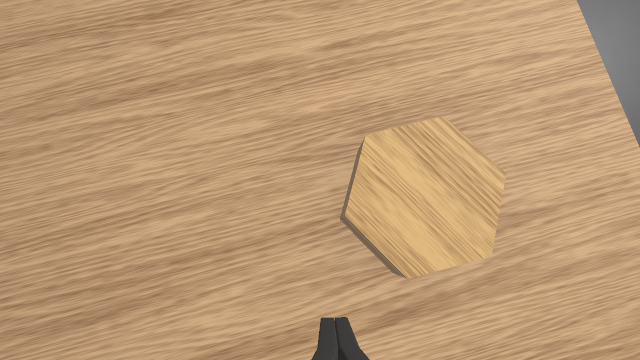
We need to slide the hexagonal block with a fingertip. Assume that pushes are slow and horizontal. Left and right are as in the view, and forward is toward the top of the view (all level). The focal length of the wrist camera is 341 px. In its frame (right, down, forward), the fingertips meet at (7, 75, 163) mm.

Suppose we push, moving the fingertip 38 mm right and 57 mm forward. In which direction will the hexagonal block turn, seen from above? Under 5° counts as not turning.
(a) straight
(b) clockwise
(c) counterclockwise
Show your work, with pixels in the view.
The push goes from (334, 337) to (407, 217).
In the view, it goes mostly up.
The center of mass is at (417, 197). Projected to the push's height, it's at (422, 195).
The push's line passes through the center of mass.
Pushing up, through the center of mass, slides it with almost no turn.
Answer: a
